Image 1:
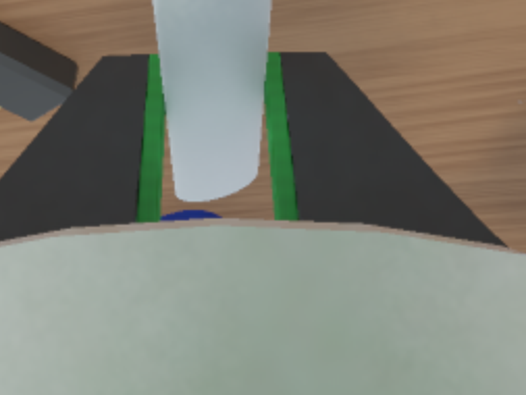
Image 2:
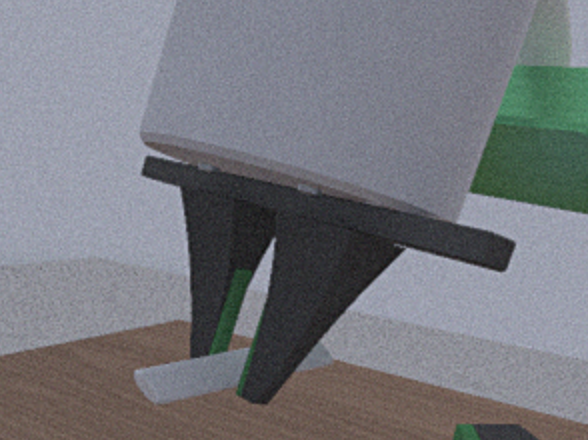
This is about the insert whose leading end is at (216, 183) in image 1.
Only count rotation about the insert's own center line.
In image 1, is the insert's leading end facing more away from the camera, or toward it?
Away

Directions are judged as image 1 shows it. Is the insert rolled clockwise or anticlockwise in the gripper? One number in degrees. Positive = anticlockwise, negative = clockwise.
17
